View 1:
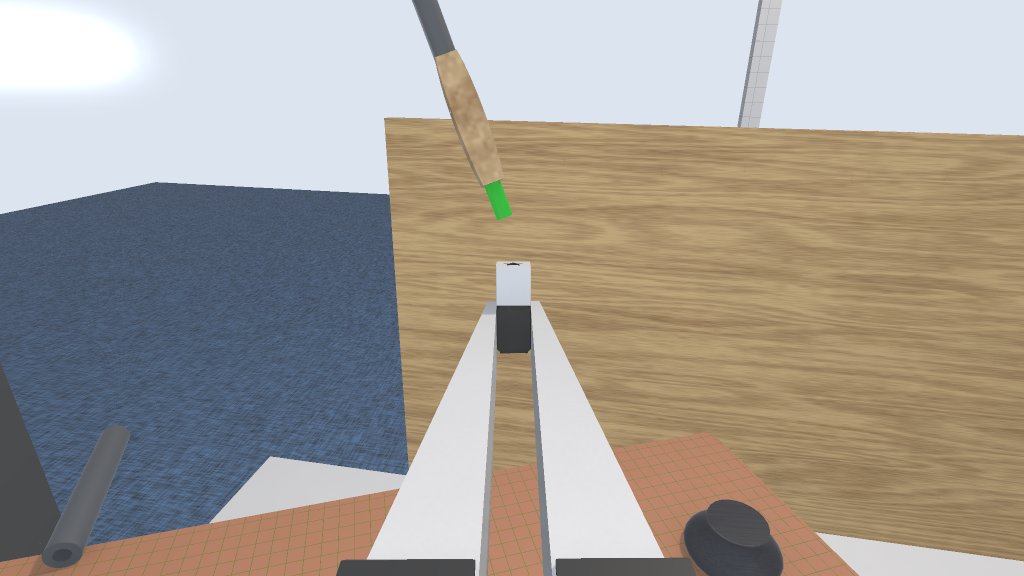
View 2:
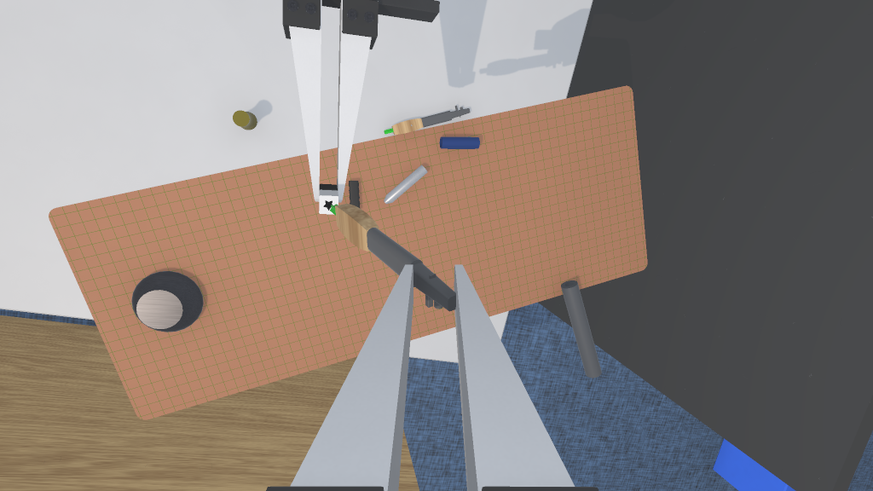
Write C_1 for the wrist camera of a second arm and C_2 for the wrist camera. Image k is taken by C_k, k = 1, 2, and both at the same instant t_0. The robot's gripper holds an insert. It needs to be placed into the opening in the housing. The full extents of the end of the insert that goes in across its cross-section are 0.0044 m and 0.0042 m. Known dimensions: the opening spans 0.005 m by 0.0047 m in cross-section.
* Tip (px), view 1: (505, 217)
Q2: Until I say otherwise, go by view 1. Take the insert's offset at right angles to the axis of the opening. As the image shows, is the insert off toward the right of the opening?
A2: No
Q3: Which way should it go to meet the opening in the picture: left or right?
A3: Right
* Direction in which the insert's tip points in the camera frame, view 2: [-0.55, -0.36, 0.75]
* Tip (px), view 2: (333, 208)
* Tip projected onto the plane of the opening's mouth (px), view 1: (505, 265)
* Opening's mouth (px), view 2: (328, 205)
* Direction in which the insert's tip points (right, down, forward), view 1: [0.35, 0.92, 0.18]
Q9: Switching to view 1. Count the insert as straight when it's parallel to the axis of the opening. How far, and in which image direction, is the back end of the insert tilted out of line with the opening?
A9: 20° to the left
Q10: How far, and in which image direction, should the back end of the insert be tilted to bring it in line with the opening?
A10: 20° to the right
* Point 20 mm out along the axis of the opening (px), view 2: (329, 218)
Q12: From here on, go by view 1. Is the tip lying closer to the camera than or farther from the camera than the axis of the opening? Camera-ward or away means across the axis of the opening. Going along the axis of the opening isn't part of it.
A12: Closer
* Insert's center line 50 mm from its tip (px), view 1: (432, 22)
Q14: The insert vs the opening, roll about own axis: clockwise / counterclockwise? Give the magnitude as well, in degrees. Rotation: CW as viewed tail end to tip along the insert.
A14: Can't tell exactly from this view: somewhere between 1 degree clockwise and 26 degrees counterclockwise. A closer look or another angle would help.
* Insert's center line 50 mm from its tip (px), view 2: (383, 247)
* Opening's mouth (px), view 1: (513, 264)
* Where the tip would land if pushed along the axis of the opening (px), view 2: (333, 200)
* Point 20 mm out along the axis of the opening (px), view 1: (512, 188)
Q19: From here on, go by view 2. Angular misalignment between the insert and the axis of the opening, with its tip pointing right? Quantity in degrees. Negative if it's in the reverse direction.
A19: -20
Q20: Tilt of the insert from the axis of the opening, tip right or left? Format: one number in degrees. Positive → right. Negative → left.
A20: -20
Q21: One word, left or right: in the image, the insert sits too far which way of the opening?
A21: right
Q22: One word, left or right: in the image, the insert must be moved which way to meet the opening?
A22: left
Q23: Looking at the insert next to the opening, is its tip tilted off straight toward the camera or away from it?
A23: Its tip is tilted off toward the camera.
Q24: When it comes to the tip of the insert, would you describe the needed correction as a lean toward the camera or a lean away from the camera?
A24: Away
